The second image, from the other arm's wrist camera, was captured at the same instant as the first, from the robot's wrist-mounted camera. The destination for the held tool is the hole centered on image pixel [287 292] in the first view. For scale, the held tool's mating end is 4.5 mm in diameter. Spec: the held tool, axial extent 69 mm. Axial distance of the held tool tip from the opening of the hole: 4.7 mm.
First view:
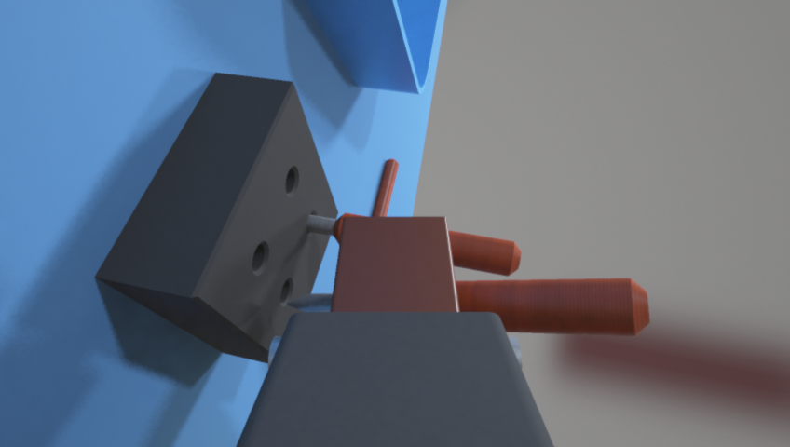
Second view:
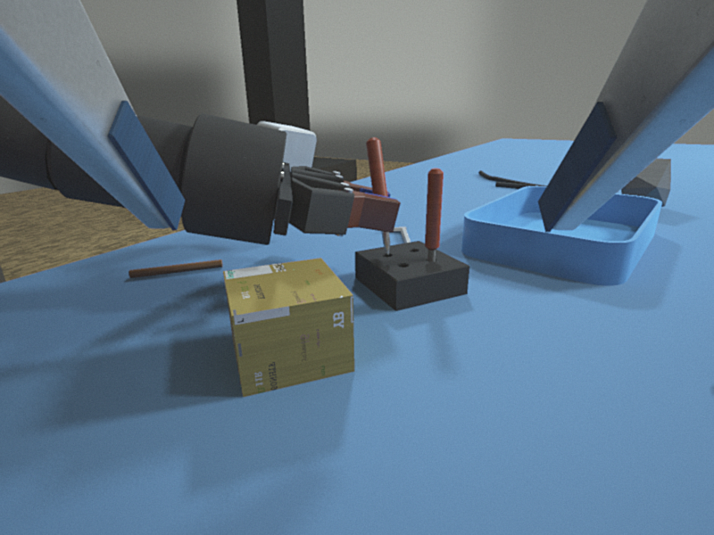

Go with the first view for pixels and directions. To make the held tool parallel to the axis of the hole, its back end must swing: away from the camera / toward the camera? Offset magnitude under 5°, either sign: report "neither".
Away
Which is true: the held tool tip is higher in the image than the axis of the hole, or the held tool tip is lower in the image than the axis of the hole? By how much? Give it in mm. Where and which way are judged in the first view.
2.5 mm lower
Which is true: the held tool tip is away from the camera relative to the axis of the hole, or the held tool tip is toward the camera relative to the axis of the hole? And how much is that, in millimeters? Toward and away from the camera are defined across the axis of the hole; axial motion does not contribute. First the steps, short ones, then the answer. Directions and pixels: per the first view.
The first view: tip at (288, 303), hole at (287, 292)
The second view: tip at (388, 254), hole at (403, 265)
Let g be the gap along the axis, d the offset away from the first view's camera, and s the offset downward in the first view
s ≈ 2.5 mm
In the first view it looks 0.8 mm out along the axis: 0.93 g + 0.36 d = 0.8
In the second view it looks -8.9 mm across the axis (right is positive): 0.74 d - 0.68 s = -8.9
Solving: g = 4.6 mm, d = -9.7 mm
So: 9.7 mm toward
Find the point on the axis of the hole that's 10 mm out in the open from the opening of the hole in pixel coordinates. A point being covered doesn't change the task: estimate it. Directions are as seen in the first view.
(326, 300)
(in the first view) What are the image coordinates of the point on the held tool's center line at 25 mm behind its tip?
(388, 304)
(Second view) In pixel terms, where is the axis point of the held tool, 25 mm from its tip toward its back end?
(382, 212)
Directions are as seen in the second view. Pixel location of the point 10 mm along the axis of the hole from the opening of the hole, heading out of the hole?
(403, 248)
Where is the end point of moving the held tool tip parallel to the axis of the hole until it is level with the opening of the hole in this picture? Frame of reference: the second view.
(388, 261)
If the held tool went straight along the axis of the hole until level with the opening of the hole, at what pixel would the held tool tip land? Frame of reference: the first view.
(268, 299)
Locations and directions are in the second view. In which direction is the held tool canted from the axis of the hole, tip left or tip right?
Right
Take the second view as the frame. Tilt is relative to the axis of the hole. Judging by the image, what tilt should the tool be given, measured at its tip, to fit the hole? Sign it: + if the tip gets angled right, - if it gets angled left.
-9°
